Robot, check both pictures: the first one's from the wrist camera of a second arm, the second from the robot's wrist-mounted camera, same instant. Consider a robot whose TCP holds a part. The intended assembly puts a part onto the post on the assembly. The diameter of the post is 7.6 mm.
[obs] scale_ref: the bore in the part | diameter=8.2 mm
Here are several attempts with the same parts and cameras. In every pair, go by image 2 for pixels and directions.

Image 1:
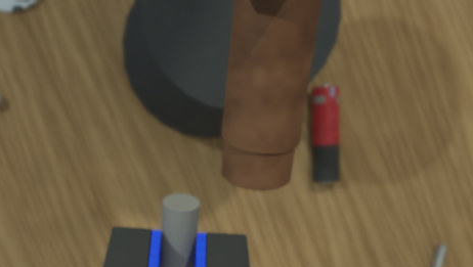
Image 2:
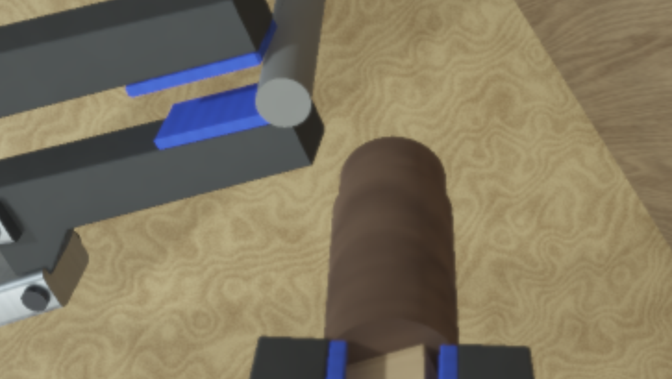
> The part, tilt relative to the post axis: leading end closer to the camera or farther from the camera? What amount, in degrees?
0 deg
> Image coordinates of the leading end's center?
[392, 180]

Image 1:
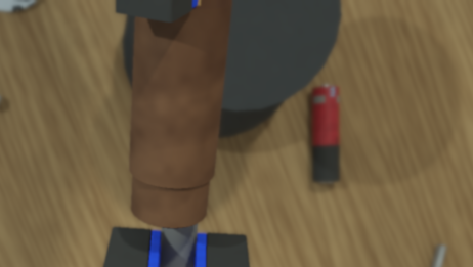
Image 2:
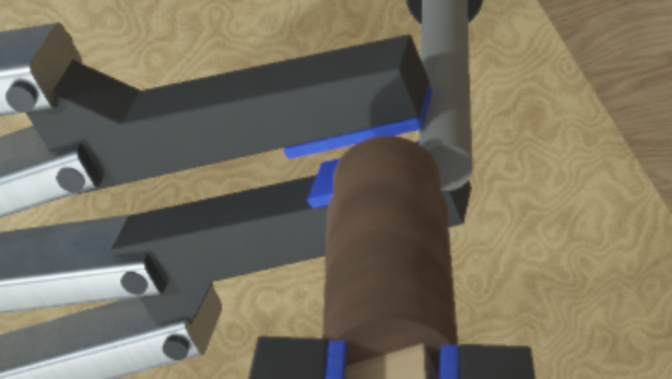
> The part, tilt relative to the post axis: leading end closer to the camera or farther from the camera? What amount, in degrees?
0 deg
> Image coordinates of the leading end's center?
[386, 180]
